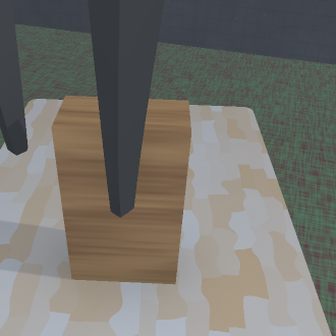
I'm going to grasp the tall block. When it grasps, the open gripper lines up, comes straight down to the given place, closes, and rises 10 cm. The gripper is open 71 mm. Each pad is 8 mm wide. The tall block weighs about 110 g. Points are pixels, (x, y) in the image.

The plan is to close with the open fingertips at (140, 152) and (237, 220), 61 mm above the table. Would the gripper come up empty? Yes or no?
Yes
